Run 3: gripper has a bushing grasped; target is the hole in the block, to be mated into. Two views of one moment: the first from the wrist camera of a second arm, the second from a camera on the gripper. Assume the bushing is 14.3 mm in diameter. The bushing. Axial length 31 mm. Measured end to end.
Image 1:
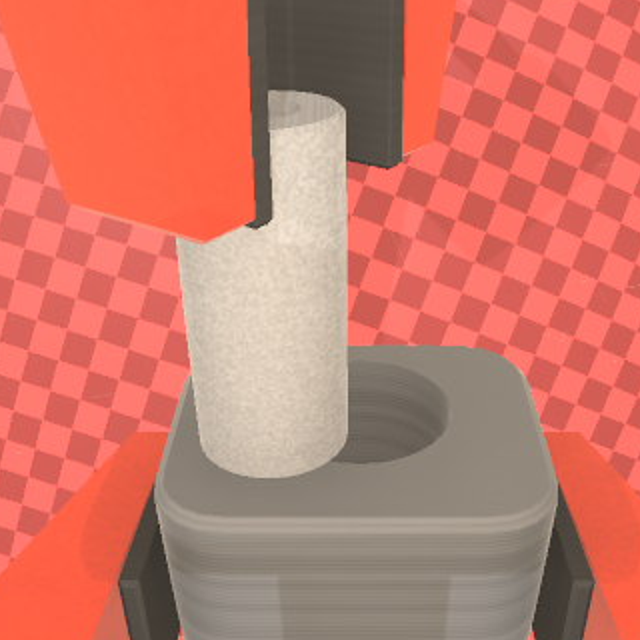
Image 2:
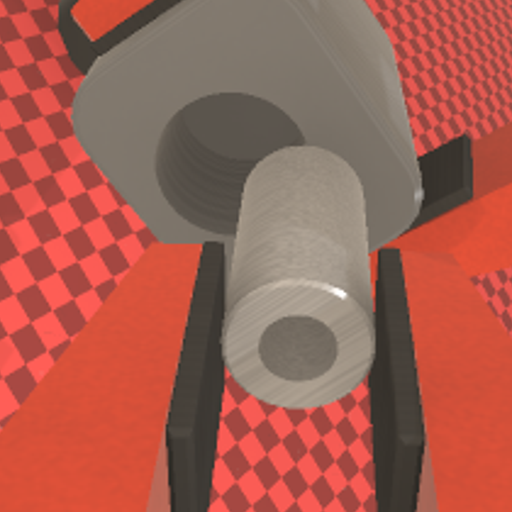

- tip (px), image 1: [273, 431]
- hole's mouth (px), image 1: [360, 408]
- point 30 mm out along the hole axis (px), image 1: [360, 111]
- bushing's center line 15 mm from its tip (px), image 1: [264, 291]
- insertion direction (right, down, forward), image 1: [0.00, 0.78, 0.63]
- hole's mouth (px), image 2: [232, 166]
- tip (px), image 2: [303, 201]
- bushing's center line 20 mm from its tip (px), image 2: [300, 287]
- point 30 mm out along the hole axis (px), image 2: [207, 298]
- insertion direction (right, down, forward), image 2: [0.01, -0.52, 0.86]
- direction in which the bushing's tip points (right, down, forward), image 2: [0.01, -0.52, 0.86]
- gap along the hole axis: 0 mm
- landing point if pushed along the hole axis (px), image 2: [303, 201]
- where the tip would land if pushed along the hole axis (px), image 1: [273, 433]
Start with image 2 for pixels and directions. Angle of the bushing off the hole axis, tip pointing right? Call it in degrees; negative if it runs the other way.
0
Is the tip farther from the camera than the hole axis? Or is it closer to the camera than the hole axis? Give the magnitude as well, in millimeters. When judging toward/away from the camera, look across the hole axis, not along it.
4 mm farther
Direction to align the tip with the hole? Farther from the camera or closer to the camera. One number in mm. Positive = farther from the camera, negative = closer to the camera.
-4
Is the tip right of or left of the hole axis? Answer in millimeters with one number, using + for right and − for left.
9
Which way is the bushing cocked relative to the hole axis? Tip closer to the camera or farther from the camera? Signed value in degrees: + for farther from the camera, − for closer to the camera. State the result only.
0
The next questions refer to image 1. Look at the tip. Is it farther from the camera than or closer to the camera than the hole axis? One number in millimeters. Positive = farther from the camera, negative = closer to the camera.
-4
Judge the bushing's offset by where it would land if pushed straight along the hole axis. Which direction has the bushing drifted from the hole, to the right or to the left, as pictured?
It has drifted to the left.
